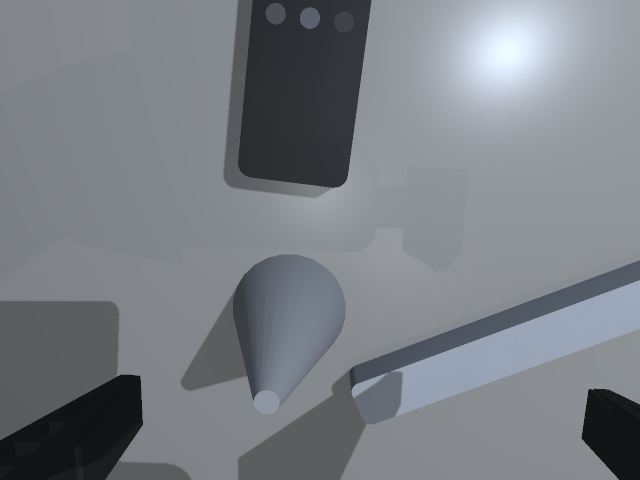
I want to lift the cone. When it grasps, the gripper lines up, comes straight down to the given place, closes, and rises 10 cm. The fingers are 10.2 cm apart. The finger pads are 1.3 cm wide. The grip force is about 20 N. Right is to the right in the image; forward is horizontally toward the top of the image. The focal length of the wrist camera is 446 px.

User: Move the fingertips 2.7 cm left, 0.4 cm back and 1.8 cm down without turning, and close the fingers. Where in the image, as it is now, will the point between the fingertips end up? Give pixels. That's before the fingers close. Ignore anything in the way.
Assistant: (259, 384)

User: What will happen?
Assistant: It's held firmly, and lifts cleanly.

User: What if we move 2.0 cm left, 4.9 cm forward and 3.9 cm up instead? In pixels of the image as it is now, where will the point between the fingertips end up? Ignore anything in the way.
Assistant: (235, 218)

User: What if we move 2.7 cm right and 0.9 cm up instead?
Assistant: (495, 432)
